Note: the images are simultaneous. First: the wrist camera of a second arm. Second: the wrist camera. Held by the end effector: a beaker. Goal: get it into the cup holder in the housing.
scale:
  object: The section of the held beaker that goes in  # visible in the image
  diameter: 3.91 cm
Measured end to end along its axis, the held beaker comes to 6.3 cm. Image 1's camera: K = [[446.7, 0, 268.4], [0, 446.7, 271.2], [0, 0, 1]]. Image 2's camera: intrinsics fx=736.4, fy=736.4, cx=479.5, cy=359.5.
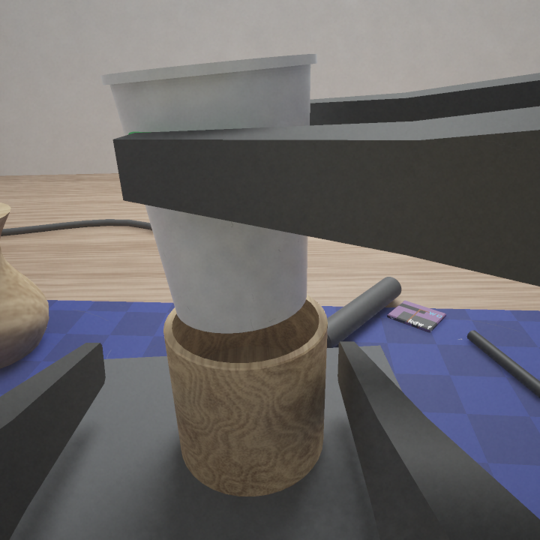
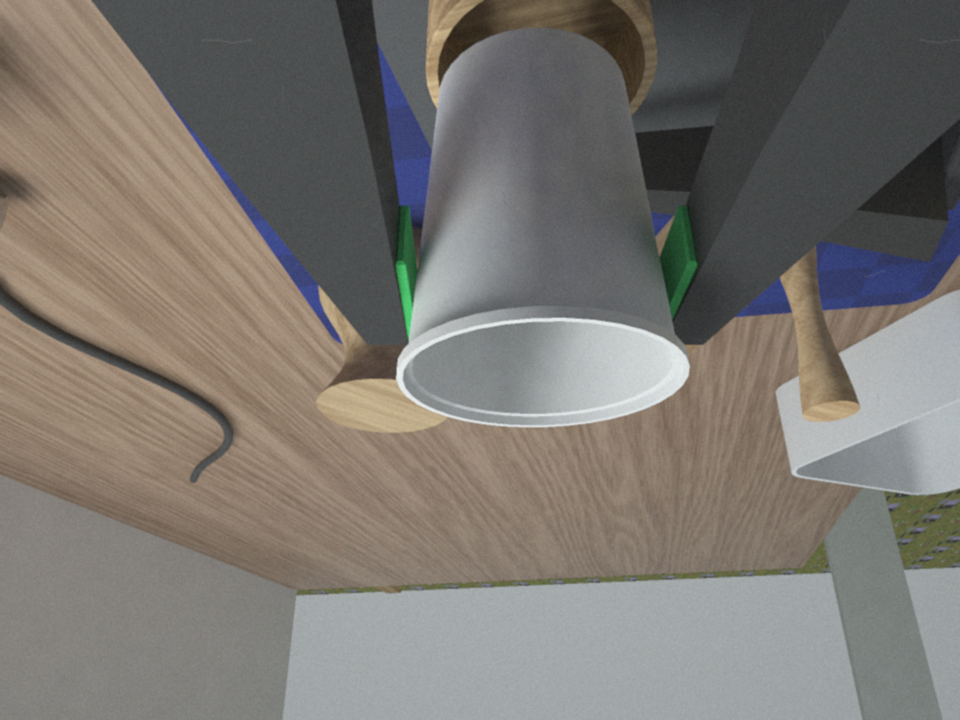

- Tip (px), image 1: [241, 297]
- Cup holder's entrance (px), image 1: [245, 318]
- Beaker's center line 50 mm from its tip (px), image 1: [218, 123]
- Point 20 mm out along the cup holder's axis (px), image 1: [242, 257]
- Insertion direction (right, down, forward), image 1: [0.03, 0.90, 0.43]
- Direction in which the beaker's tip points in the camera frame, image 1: [0.09, 0.91, 0.41]
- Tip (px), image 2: [531, 102]
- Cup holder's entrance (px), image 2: [540, 76]
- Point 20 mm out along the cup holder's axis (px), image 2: [544, 147]
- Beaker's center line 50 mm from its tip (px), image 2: [538, 314]
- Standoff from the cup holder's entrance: 5.7 mm
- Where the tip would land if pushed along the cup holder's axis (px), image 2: [530, 83]
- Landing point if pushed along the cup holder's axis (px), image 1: [242, 314]
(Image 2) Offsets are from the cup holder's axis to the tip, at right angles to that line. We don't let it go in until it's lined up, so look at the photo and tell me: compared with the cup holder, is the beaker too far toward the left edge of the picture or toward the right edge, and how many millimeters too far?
Toward the left edge, 2.2 mm
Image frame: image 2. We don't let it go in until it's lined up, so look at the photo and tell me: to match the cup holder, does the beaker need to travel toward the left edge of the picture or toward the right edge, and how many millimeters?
Toward the right edge, 2.2 mm
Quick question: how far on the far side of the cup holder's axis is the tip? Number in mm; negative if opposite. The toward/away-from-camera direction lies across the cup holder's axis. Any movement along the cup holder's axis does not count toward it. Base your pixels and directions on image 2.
1.5
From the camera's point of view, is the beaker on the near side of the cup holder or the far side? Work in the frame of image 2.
The far side.
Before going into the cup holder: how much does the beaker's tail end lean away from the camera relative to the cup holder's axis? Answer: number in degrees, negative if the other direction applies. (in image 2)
4
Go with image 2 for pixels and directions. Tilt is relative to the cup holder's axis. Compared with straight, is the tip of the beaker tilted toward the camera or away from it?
The tip is tilted 4° toward the camera.
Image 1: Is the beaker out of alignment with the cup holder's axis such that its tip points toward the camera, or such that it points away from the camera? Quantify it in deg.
Toward, 1°
